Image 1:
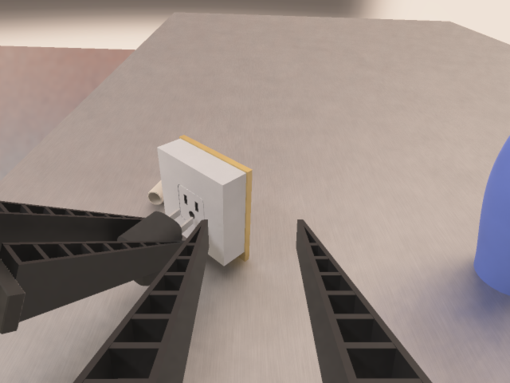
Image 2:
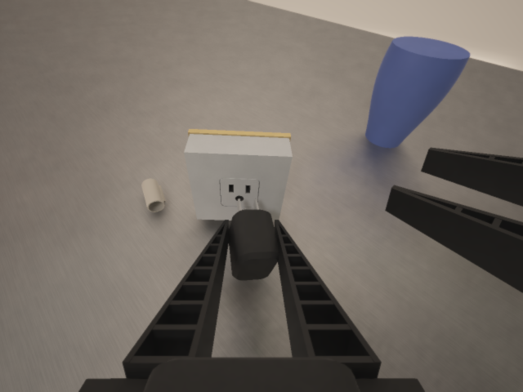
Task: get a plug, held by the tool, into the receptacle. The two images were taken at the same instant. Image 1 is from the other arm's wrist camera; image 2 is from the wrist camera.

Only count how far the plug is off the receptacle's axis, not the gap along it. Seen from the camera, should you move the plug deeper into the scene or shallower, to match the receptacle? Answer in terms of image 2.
Shallower
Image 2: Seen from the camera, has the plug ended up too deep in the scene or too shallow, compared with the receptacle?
Too deep
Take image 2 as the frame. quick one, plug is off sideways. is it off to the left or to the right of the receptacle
to the right
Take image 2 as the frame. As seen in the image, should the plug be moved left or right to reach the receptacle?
Left
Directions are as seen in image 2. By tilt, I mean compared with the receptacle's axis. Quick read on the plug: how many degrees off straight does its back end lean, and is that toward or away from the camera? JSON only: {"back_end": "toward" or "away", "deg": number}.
{"back_end": "away", "deg": 3}
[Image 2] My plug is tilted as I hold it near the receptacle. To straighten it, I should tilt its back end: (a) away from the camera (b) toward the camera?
b
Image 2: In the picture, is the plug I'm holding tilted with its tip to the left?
Yes
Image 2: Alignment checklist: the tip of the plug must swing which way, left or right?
right
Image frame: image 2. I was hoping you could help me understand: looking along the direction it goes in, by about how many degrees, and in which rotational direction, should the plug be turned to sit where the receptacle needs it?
9° counterclockwise
